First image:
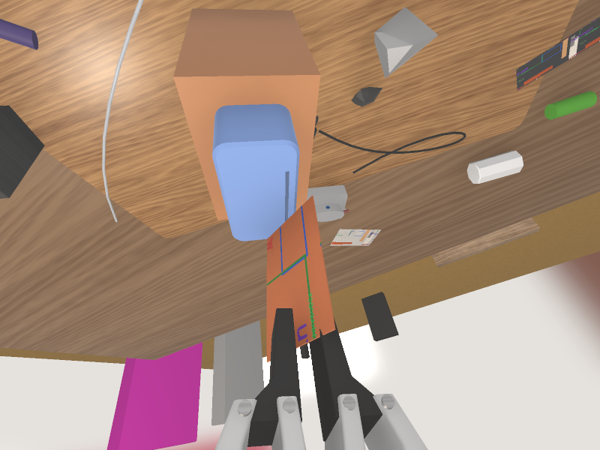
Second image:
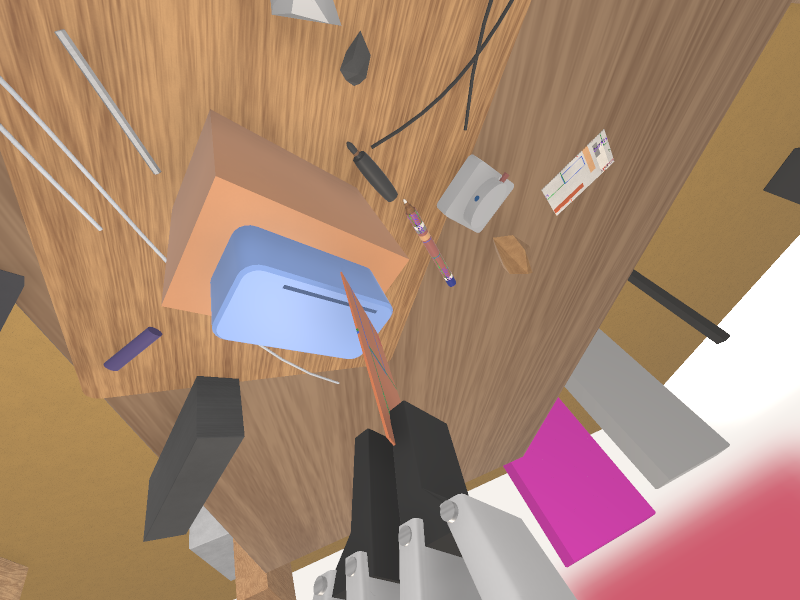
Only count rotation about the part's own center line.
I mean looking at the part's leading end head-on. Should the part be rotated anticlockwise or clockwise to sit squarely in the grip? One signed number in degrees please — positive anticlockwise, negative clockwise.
-28
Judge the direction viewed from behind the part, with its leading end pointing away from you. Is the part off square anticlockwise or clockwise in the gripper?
clockwise
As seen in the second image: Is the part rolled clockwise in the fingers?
yes
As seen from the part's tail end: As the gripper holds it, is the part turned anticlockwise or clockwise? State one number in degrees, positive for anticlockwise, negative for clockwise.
-28
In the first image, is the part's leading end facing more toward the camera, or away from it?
away
